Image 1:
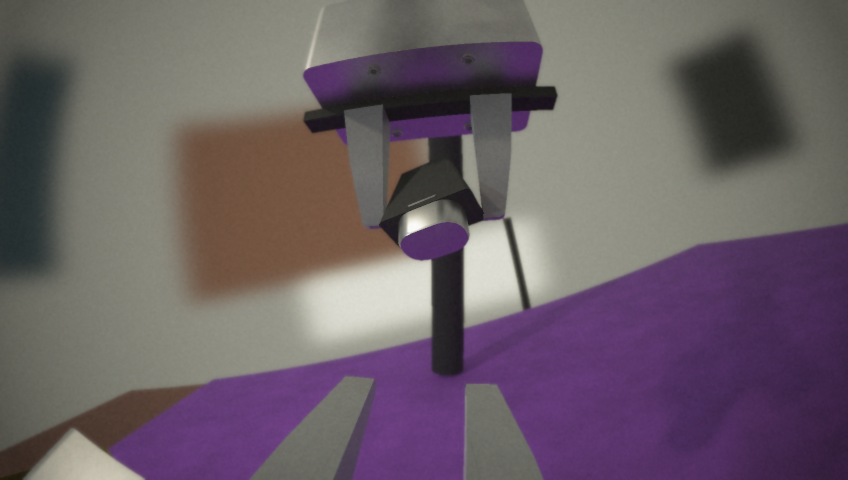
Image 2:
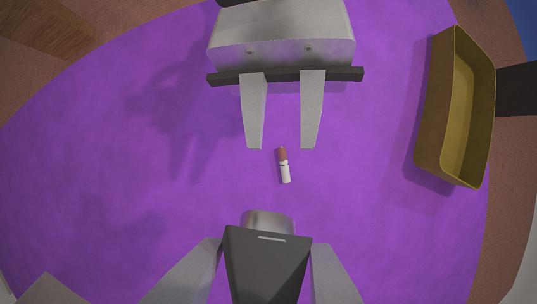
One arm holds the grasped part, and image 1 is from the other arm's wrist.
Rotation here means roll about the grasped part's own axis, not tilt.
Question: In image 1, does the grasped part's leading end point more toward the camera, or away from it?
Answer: toward
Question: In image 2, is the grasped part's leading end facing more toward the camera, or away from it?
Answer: away
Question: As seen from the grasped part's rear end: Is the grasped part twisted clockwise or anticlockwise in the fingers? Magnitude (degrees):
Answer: clockwise, 19.5°
